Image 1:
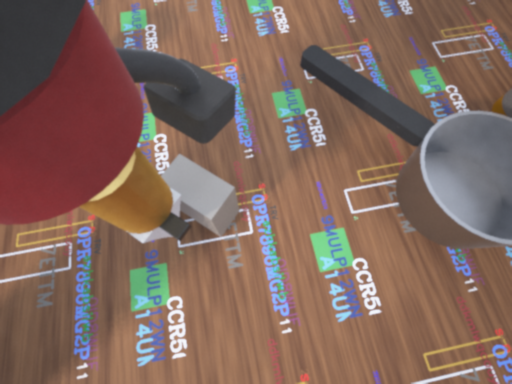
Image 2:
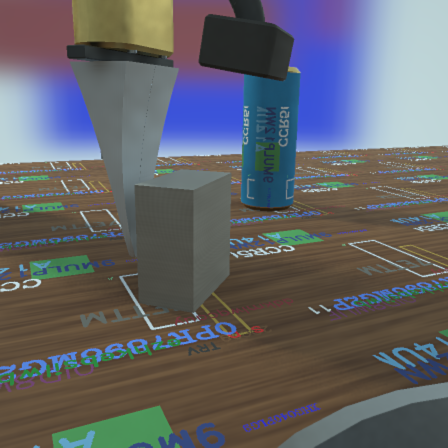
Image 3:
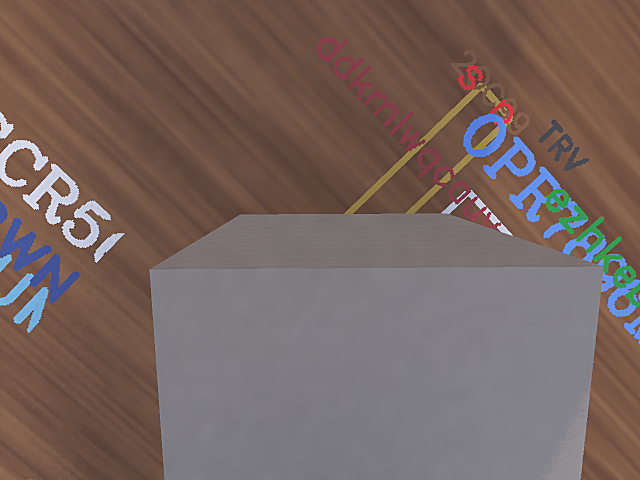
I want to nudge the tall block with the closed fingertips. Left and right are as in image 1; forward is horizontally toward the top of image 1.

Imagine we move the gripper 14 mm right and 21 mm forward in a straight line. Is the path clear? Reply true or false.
false
